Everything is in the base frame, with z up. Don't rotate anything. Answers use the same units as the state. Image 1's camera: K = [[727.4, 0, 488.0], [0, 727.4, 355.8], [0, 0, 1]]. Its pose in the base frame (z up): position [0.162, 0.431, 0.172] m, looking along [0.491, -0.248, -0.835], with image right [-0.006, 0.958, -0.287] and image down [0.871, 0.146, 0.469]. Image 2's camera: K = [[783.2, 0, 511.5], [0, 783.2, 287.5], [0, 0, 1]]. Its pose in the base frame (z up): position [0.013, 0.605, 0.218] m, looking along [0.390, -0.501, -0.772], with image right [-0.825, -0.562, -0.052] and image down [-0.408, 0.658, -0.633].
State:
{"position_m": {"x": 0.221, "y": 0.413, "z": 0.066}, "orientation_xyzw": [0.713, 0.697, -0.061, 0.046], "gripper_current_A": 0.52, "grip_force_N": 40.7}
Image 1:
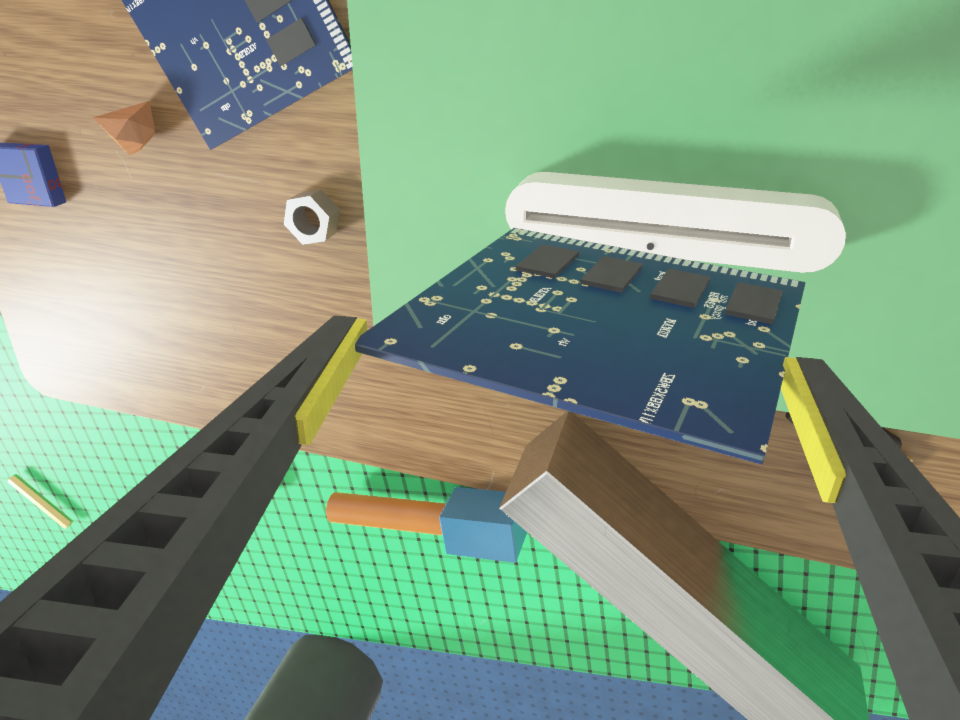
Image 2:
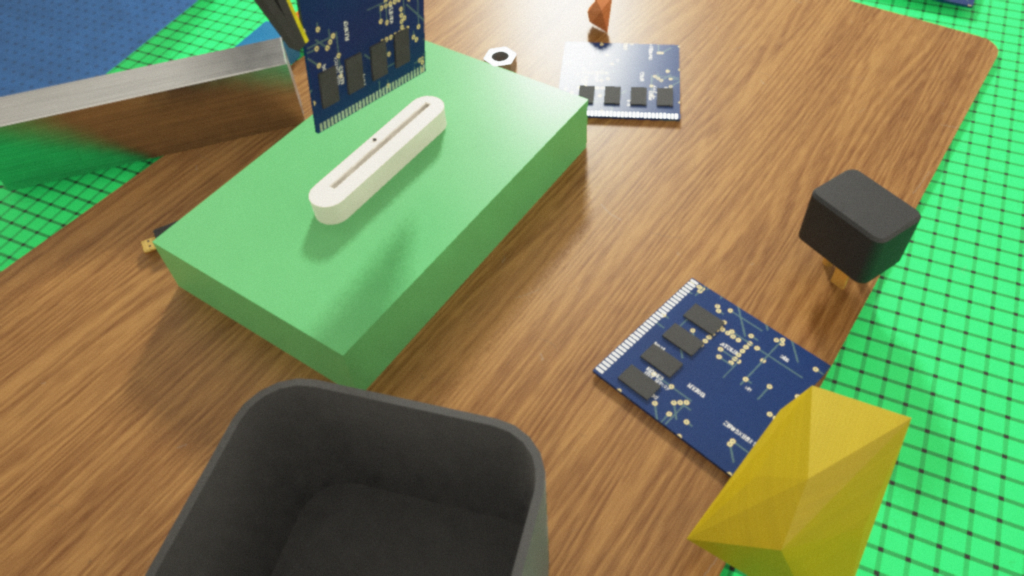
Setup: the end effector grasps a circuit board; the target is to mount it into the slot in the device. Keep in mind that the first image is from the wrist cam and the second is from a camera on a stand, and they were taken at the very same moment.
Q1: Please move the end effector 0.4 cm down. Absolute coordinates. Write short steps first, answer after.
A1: Now at {"x": 0.221, "y": 0.413, "z": 0.066}
Move by {"x": 0.000, "y": 0.000, "z": -0.004}
x: 0.221 + 0.000 = 0.221
y: 0.413 + 0.000 = 0.413
z: 0.066 - 0.004 = 0.062
=> {"x": 0.221, "y": 0.413, "z": 0.062}

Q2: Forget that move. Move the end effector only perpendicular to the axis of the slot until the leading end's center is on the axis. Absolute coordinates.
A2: {"x": 0.223, "y": 0.412, "z": 0.066}
